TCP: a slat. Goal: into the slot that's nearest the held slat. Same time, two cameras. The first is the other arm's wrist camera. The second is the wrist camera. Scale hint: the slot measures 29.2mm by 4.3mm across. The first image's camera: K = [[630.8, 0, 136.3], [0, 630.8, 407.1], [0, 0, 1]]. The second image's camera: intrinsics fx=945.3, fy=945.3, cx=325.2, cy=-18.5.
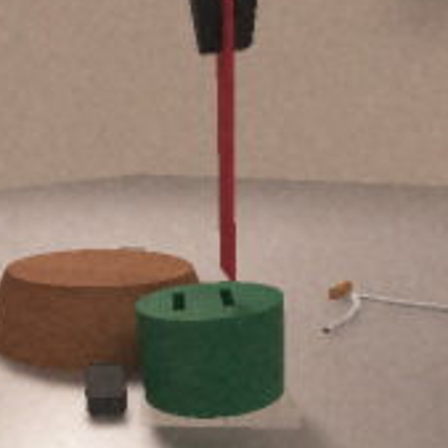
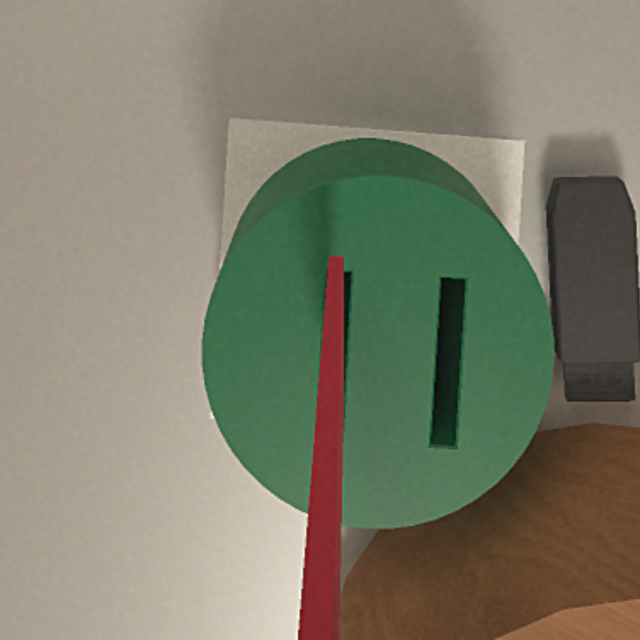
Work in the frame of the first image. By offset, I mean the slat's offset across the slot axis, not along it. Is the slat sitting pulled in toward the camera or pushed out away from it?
Pulled in toward the camera, 6.9 mm.

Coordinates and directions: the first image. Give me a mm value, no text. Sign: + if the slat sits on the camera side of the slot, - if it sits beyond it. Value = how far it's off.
6.9

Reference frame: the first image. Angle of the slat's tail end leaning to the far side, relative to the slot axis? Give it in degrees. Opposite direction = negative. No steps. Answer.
0

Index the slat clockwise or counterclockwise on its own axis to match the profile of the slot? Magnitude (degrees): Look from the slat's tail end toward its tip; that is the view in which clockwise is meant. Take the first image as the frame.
4° clockwise

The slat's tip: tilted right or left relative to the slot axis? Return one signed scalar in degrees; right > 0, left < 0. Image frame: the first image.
-2
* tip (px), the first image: x=227, y=273
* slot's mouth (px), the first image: x=226, y=296
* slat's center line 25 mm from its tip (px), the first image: x=226, y=208
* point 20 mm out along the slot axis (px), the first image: x=224, y=248
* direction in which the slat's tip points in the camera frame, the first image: [0.07, 0.91, 0.40]
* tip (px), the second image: x=336, y=339
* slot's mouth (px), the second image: x=334, y=355
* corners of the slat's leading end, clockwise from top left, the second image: x=329, y=255, x=343, y=255, x=343, y=423, x=329, y=423
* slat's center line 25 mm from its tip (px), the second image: x=333, y=408
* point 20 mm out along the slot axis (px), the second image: x=335, y=406
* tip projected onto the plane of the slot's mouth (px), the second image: x=335, y=315
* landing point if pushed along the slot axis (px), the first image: x=228, y=301

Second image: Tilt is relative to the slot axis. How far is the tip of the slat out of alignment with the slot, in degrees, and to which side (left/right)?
2 degrees, right
